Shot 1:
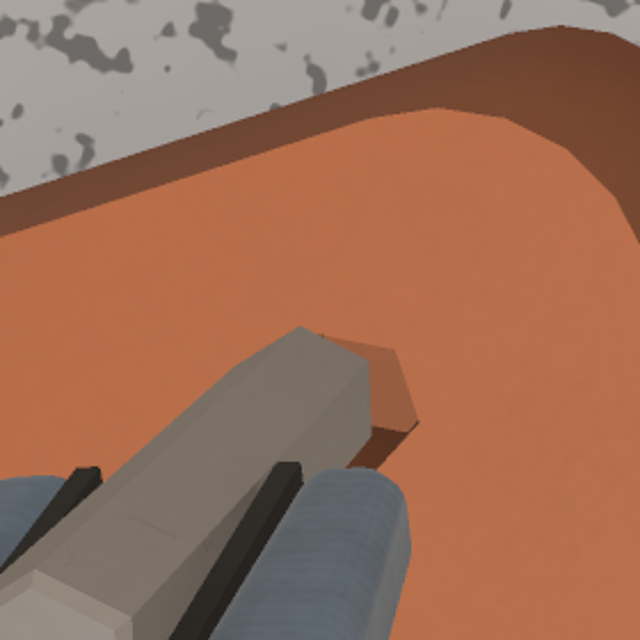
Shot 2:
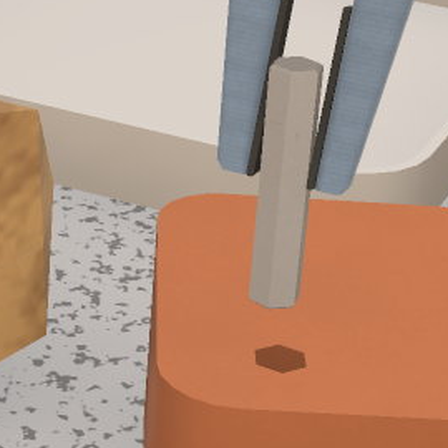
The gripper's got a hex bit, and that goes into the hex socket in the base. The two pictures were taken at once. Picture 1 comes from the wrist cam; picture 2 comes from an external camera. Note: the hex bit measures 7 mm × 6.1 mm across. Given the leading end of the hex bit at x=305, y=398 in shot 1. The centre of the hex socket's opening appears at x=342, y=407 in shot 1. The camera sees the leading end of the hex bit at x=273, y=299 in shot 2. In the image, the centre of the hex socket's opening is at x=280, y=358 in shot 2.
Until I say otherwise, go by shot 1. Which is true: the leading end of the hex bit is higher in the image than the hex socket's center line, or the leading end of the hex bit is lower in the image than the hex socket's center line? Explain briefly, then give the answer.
Tip at x=305, y=398, hex socket at x=342, y=407
Gap along the axis ≈ 10.5 mm
Pushed straight in, it lands at x=363, y=342
Its miss has a component of 64.7 px toward the top of the picture
Scale that way ≈ 19.53 px/mm
Offset = 64.7 / 19.53 = 3.3 mm
So: higher

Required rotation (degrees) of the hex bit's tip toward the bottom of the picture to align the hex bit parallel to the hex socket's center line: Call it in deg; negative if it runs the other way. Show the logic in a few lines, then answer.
Tip at x=305, y=398
20 mm back along its center line: x=163, y=546
If it were straight, that would be at x=158, y=541
The difference has a component of 5.2 px toward the bottom of the picture
At about 26.03 px/mm, that's 5.2 / 26.03 = 0.2 mm
Its tail end leans asin(0.2 / 20) = 1° that way, so its tip points toward the top of the picture
So: 1

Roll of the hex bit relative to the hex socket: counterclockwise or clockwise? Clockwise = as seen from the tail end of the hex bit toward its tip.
clockwise

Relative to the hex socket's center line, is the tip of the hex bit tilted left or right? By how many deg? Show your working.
Tip at x=305, y=398
20 mm back along its center line: x=163, y=546
If it were straight, that would be at x=158, y=541
The difference has a component of 4.4 px right
At about 26.73 px/mm, that's 4.4 / 26.73 = 0.2 mm
Its tail end leans asin(0.2 / 20) = 1° that way, so its tip points left
So: left, 1°
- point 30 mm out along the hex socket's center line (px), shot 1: x=135, y=623
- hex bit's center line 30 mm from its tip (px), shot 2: x=295, y=84
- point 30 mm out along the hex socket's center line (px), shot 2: x=302, y=155
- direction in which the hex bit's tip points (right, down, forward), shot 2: [-0.07, 0.90, 0.43]
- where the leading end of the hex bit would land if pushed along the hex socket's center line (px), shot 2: x=266, y=368

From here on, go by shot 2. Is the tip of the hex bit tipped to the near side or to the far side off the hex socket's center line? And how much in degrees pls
near side, 1°

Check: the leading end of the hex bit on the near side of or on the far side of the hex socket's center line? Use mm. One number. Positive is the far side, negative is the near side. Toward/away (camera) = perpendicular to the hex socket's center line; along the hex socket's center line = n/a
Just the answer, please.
-3.0

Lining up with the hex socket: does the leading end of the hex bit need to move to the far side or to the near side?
far side
